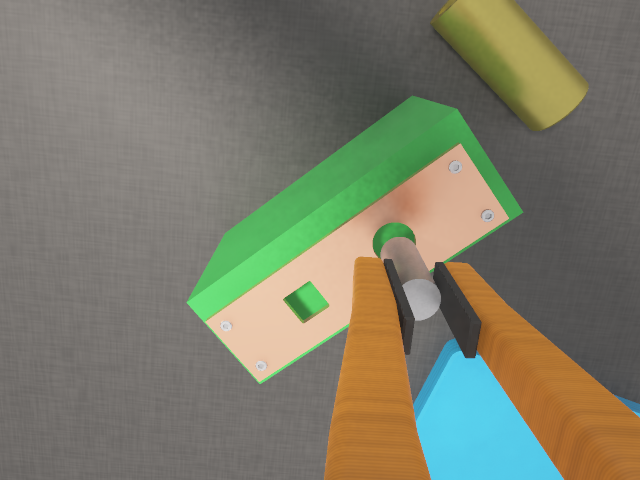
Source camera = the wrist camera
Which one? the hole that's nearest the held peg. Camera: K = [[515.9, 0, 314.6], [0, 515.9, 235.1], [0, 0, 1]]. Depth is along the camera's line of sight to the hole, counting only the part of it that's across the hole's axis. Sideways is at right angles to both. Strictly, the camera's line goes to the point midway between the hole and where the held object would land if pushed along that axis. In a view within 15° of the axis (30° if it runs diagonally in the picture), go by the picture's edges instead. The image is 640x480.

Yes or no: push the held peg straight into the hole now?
Yes. It's lined up and straight, so guide it straight in.
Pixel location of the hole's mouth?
(394, 243)
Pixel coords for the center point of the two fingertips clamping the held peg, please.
(411, 274)
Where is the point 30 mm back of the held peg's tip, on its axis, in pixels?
(414, 292)
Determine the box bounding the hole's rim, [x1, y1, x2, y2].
[372, 222, 416, 263]
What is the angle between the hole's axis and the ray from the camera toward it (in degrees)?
21°
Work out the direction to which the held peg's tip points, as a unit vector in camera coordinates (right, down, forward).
[0.01, -0.31, 0.95]
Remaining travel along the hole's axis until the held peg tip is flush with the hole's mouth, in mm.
11 mm
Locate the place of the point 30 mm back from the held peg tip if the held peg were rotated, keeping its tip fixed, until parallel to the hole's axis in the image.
(415, 292)
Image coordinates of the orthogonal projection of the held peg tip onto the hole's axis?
(399, 254)
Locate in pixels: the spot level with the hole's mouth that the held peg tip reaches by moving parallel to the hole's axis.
(394, 243)
